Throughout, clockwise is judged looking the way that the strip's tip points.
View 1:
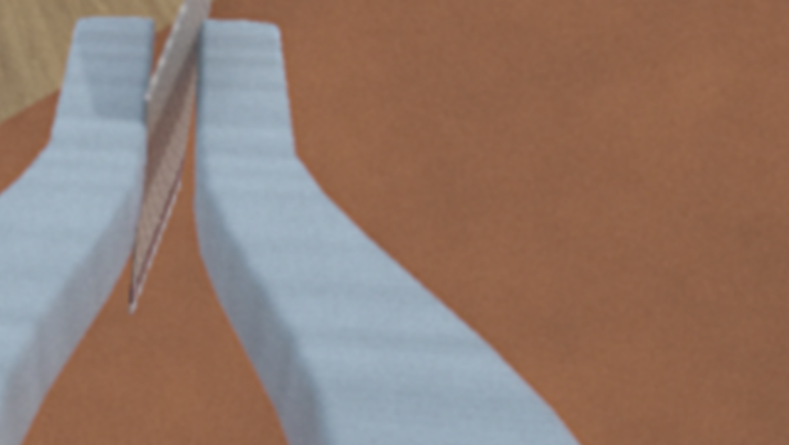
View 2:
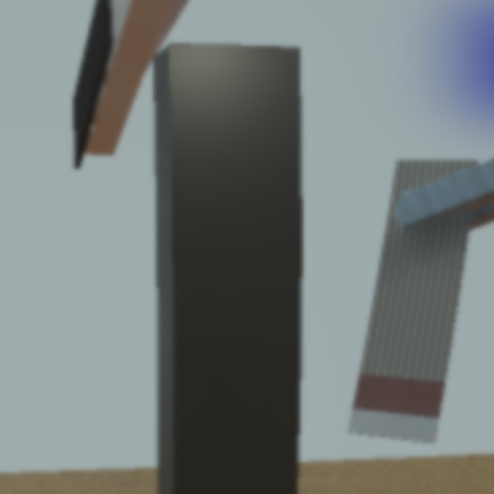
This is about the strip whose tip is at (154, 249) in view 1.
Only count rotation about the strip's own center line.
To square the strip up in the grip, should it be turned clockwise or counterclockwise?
Counterclockwise
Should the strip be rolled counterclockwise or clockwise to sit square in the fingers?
Counterclockwise
